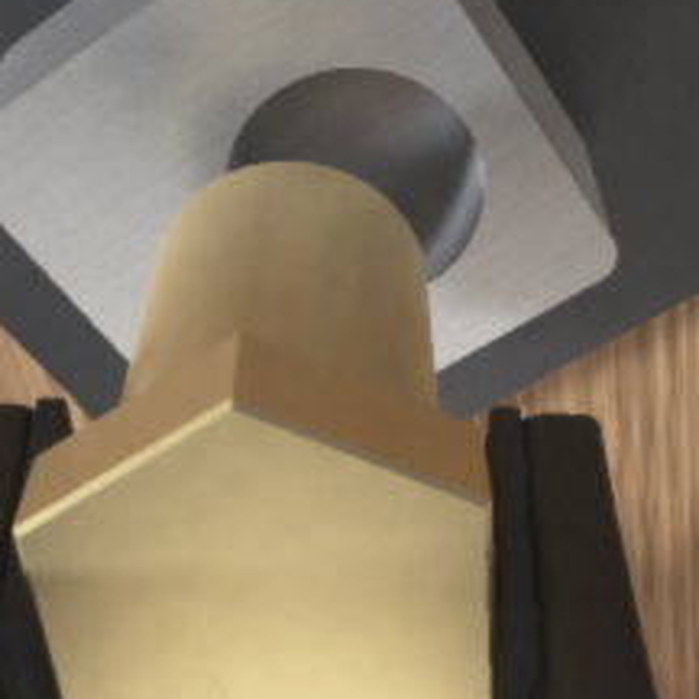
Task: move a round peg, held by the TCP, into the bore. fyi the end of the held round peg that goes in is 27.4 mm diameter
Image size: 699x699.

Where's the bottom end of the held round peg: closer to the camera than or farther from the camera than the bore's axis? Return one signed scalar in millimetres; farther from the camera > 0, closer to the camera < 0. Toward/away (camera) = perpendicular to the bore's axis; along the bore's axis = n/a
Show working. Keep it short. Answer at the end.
Tip at (291, 282), bore at (354, 192)
Gap along the axis ≈ 11.6 mm
Pushed straight in, it lands at (295, 228)
Its miss has a component of 38.2 px farther from the camera
Scale that way ≈ 8.45 px/mm
Offset = 38.2 / 8.45 = 4.5 mm
Answer: 4.5

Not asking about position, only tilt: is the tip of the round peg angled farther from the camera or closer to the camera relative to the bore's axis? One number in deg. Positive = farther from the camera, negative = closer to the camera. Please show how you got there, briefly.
If it were straight, the round peg would be seen about 30° from end-on
It's seen about 28° from end-on
Its rear end leans 30 - 28 = 2° closer to the camera, so its tip points farther from the camera
Answer: 2

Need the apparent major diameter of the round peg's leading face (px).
242 px

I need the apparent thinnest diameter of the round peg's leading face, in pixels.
215 px

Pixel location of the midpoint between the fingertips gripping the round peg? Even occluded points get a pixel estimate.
(280, 454)

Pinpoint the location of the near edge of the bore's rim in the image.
(361, 67)

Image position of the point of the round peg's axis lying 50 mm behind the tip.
(266, 608)

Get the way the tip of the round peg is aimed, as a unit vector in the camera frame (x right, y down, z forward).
[0.01, -0.57, 0.82]
